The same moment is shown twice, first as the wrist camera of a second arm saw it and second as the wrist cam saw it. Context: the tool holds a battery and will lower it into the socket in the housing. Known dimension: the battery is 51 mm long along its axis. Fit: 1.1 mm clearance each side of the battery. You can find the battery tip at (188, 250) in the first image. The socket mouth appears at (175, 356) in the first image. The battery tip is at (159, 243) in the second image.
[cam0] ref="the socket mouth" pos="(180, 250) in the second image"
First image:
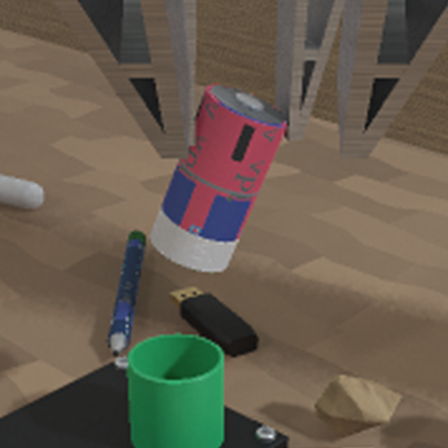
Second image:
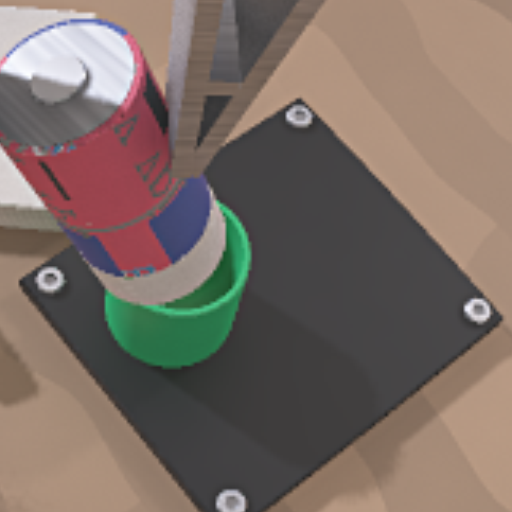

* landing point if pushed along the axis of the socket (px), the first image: (190, 334)
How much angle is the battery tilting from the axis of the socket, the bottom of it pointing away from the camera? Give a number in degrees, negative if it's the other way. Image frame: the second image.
0
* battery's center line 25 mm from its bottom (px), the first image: (217, 180)
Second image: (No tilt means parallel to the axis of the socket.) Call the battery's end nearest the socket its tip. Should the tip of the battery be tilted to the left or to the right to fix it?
The tip should be tilted to the left.
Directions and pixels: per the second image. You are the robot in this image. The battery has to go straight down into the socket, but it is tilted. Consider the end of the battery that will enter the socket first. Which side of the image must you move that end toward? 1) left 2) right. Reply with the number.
1
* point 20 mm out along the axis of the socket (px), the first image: (174, 300)
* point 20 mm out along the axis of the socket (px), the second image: (188, 205)
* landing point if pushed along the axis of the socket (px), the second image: (149, 308)
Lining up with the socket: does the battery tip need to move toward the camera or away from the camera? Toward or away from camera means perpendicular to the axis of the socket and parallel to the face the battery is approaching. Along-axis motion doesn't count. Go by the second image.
away
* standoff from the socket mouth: 30.0 mm
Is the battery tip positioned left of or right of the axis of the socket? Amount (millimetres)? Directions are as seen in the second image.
4.3 mm left
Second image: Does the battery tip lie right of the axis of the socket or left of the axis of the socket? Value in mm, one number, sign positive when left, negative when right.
+4.3
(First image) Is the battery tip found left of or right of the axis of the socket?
right
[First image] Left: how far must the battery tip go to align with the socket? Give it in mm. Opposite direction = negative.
+4.8
